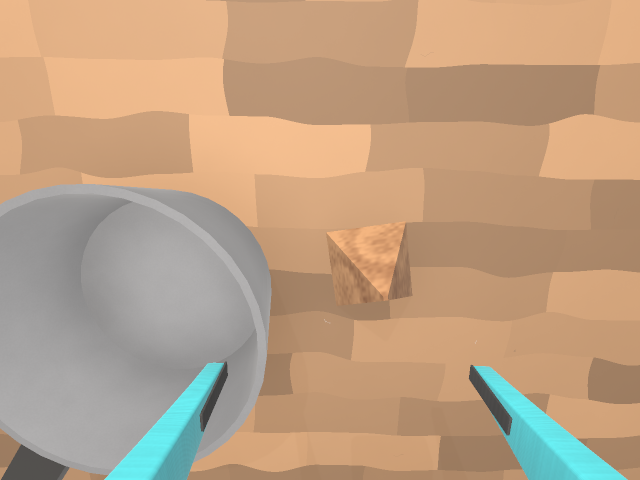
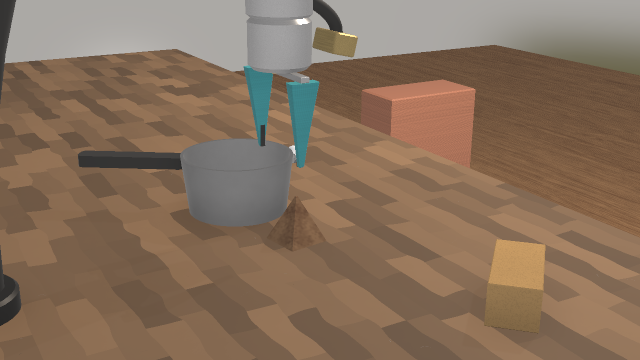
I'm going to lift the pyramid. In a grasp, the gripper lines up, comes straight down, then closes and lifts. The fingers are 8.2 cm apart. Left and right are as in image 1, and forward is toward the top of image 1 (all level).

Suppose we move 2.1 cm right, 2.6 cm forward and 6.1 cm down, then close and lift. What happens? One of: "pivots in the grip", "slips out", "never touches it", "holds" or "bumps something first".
never touches it

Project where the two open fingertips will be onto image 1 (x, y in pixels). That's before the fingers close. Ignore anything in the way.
(299, 249) and (464, 251)

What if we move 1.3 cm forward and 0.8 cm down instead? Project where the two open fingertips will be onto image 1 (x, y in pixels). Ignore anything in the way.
(231, 321) and (463, 324)

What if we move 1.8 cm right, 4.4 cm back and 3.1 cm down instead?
(292, 413) and (471, 415)

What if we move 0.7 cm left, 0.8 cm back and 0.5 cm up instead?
(203, 397) and (451, 400)

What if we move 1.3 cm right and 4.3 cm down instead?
(280, 312) and (457, 314)

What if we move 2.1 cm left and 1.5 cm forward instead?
(160, 328) and (409, 331)

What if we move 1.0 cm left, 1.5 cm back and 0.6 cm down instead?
(206, 394) and (430, 397)

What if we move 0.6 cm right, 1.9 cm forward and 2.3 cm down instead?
(255, 289) and (465, 292)
